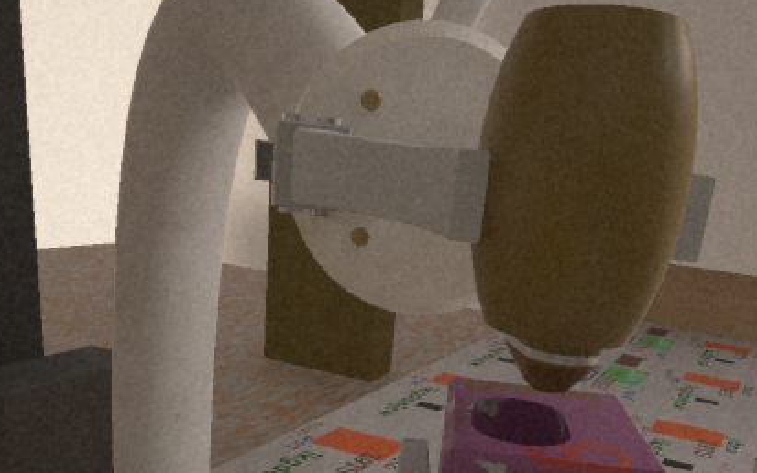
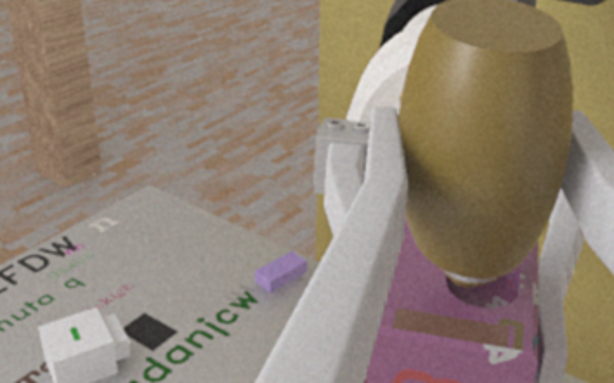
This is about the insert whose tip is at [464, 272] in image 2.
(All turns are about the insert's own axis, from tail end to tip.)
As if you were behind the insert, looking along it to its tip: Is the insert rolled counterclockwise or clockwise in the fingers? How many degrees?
0.0 degrees
